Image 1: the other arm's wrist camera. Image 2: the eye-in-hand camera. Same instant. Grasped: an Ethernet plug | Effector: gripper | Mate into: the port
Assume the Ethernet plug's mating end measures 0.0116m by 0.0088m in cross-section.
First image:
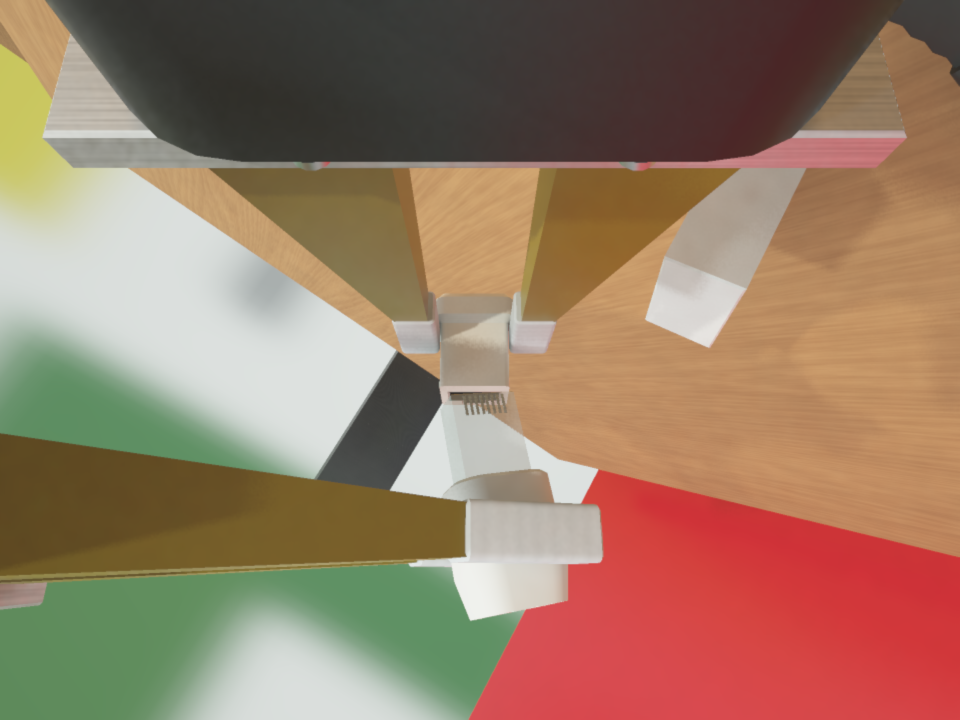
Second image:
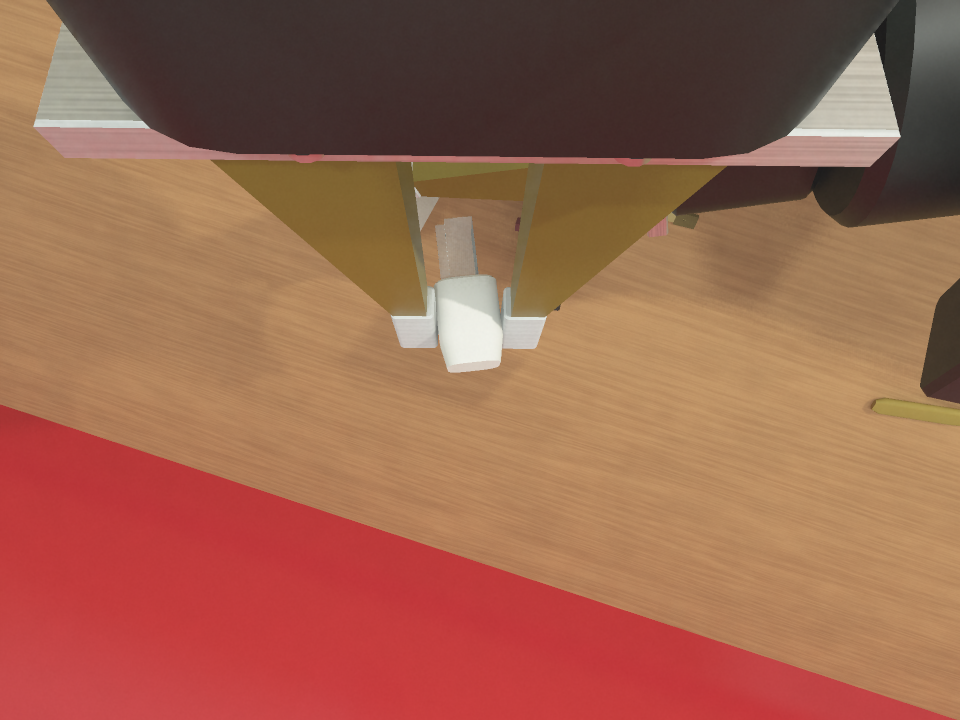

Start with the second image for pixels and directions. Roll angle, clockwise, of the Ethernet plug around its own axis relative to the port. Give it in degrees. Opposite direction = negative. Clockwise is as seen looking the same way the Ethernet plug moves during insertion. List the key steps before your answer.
Across its tip, its midline runs from (439, 228) to (475, 224)
Matched to the port, that would run from (441, 230) to (474, 222)
So it's rolled about 19° clockwise
Answer: +19
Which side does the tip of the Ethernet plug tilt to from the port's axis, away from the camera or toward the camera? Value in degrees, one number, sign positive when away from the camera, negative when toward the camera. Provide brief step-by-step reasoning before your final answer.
If it were straight, the Ethernet plug would be seen about 59° from end-on
It's seen about 68° from end-on
Its tail end leans 68 - 59 = 9° away from the camera, so its tip points toward the camera
Answer: -9
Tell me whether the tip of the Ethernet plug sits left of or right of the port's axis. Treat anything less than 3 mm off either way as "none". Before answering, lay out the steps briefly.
Tip at (457, 226), port at (325, 208)
Gap along the axis ≈ 12.3 mm
Pushed straight in, it lands at (458, 183)
Its miss has a component of 131.5 px right
Scale that way ≈ 3.9 px/mm
Offset = 131.5 / 3.9 = 33.7 mm
Answer: right
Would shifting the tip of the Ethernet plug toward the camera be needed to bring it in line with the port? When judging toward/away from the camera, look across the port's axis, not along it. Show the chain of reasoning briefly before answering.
The second image: tip at (457, 226), port at (325, 208)
The first image: tip at (476, 399), port at (474, 396)
Let g be the gap along the axis, d the offset away from the second image's camera, and s the offset to the right in the second image
s ≈ 33.7 mm
In the second image it looks -0.6 mm out along the axis: 0.85 g + 0.52 d - 0.06 s = -0.6
In the first image it looks 0.3 mm across the axis (right is positive): 0.88 d + 0.47 s = 0.3
Solving: g = 12.5 mm, d = -17.7 mm
Answer: no
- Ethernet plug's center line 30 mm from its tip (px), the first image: (512, 577)
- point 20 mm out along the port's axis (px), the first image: (474, 478)
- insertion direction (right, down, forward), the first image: [0.00, -0.94, 0.34]
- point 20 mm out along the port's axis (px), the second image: (319, 275)
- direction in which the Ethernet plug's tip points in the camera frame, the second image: [-0.11, -0.98, 0.14]
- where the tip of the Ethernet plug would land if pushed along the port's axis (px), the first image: (476, 335)
